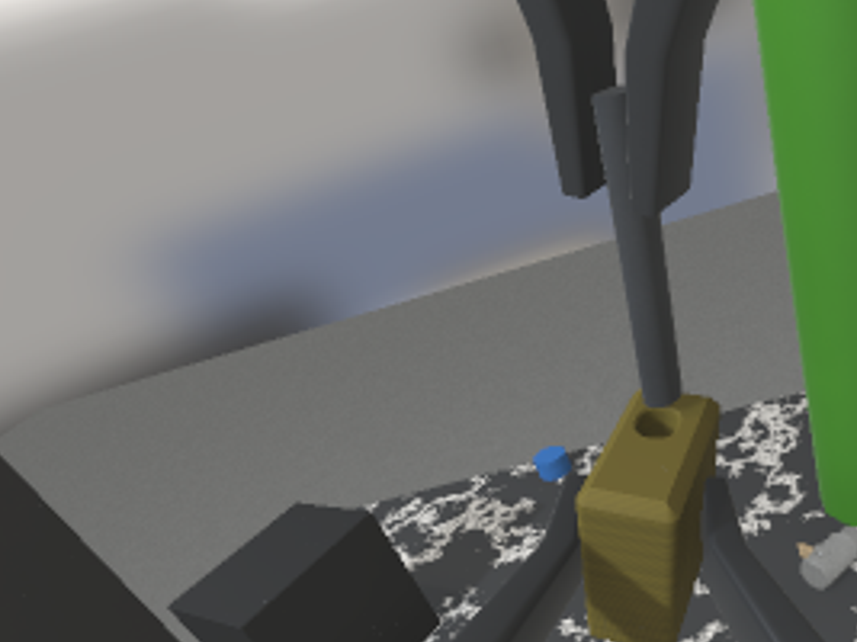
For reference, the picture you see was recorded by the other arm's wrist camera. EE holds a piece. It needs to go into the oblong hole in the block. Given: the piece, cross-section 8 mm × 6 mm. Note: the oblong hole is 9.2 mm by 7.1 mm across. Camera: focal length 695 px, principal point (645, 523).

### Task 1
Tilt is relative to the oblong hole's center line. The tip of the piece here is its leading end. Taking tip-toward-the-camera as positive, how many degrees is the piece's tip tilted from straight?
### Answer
4 degrees
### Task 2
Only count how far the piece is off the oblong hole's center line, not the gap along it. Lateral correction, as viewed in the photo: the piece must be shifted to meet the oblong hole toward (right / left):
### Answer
Left
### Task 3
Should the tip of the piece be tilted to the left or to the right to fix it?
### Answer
The tip should be tilted to the left.
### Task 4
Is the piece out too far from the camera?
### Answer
Yes
